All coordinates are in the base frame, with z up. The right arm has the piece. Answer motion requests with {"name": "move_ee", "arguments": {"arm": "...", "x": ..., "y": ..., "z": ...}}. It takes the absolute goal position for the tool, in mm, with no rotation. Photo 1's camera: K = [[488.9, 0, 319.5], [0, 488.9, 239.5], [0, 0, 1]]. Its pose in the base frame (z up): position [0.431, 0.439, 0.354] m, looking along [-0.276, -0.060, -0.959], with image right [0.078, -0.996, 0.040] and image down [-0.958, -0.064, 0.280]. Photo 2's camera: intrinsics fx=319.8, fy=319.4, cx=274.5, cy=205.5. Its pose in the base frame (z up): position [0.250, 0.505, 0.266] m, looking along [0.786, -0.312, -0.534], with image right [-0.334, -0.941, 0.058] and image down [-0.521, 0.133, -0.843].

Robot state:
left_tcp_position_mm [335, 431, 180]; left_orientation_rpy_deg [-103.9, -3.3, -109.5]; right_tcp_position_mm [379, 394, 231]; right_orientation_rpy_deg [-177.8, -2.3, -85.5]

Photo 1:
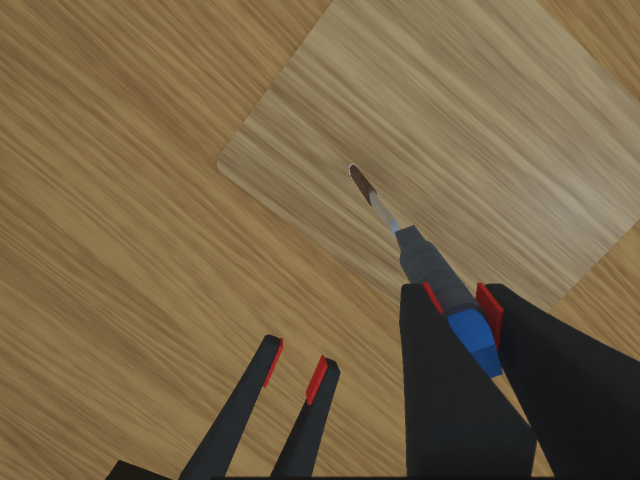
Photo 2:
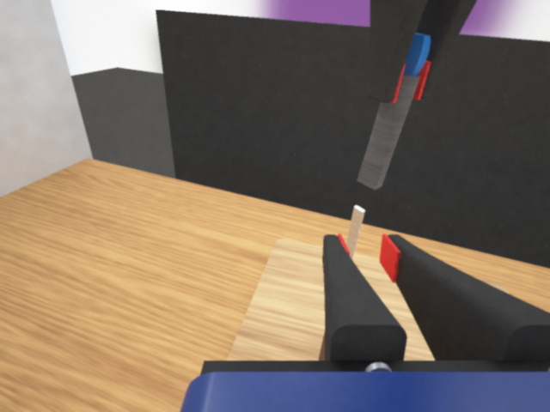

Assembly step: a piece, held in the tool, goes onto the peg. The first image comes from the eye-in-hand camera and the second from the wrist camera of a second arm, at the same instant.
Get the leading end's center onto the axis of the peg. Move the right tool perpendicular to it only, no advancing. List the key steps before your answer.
Now at [379, 394, 231]
Move by [1, 2, 0]
x: 379 + 1 = 380
y: 394 + 2 = 396
z: 231 + 0 = 231
Final answer: {"name": "move_ee", "arguments": {"arm": "right", "x": 380, "y": 396, "z": 231}}
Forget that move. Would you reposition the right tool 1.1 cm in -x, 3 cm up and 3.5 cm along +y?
{"name": "move_ee", "arguments": {"arm": "right", "x": 368, "y": 429, "z": 261}}
